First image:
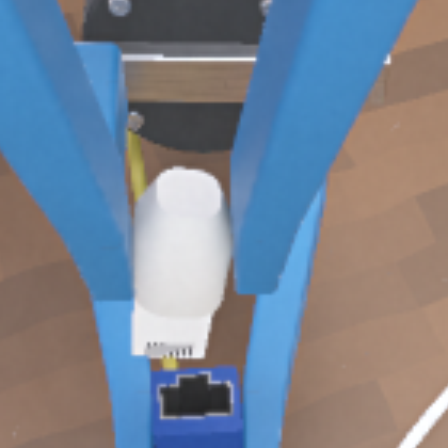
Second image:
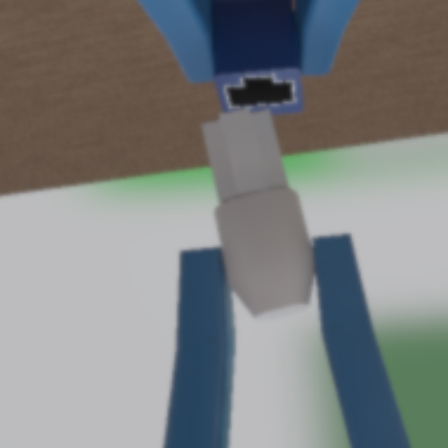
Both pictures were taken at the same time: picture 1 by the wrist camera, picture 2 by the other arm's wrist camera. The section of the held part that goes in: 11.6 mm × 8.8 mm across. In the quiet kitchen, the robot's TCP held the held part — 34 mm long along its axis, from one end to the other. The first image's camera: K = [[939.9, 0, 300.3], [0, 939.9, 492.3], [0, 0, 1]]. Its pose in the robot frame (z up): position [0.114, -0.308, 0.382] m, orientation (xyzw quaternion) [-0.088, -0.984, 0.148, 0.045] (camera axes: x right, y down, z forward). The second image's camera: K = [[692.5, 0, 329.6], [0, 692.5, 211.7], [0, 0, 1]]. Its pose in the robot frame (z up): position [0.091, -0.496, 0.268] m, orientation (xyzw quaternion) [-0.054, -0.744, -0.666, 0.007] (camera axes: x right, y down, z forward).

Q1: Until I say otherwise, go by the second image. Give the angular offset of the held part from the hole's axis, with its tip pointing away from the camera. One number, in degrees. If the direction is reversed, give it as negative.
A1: -6

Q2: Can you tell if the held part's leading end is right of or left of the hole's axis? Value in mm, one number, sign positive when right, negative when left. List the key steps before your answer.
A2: Tip at (237, 123), hole at (260, 94)
Gap along the axis ≈ 9.0 mm
Pushed straight in, it lands at (234, 79)
Its miss has a component of 24.8 px left
Scale that way ≈ 5.55 px/mm
Offset = 24.8 / 5.55 = 4.5 mm
Answer: -4.5

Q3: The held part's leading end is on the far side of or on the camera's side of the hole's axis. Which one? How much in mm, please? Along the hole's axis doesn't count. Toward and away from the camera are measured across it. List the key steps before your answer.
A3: The second image: tip at (237, 123), hole at (260, 94)
The first image: tip at (167, 341), hole at (196, 400)
Let g be the gap along the axis, d the offset away from the second image's camera, and s the offset to the right in the second image
s ≈ -4.5 mm
In the second image it looks 4.7 mm out along the axis: 0.84 g + 0.55 d + 0.01 s = 4.7
In the first image it looks 10.0 mm out along the axis: 0.64 g - 0.76 d - 0.06 s = 10.0
Solving: g = 9.0 mm, d = -5.2 mm
Answer: Camera's side, 5.2 mm
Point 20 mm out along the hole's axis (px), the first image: (190, 317)
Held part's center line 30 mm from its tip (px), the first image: (186, 212)
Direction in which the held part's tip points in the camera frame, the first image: [-0.21, 0.47, 0.86]
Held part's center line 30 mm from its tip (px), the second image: (276, 290)
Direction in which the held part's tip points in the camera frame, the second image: [-0.25, -0.93, 0.27]
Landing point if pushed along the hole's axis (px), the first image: (171, 377)
